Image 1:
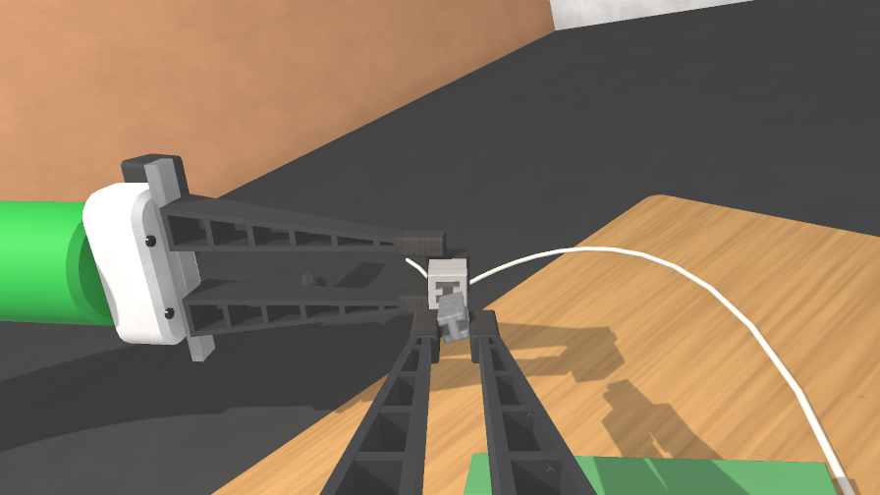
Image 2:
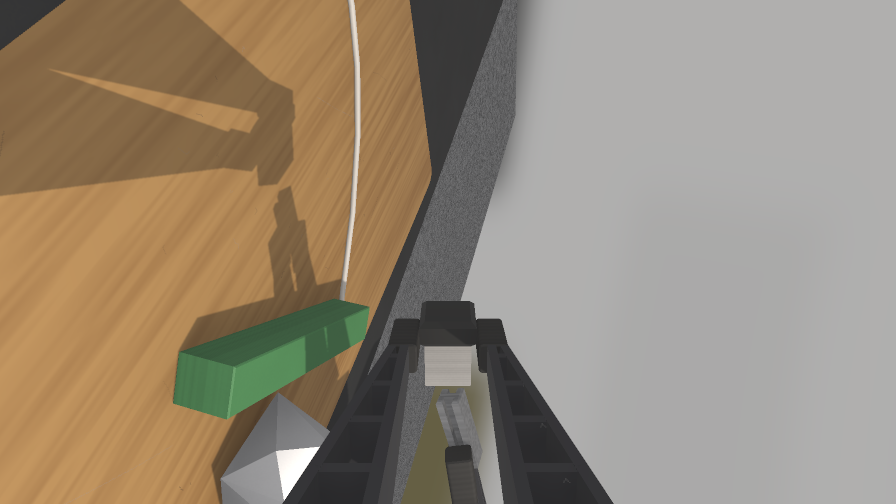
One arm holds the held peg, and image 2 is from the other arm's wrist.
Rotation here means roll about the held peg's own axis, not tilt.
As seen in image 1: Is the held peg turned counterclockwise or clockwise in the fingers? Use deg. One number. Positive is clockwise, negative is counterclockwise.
-16

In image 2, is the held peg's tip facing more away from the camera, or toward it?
Toward
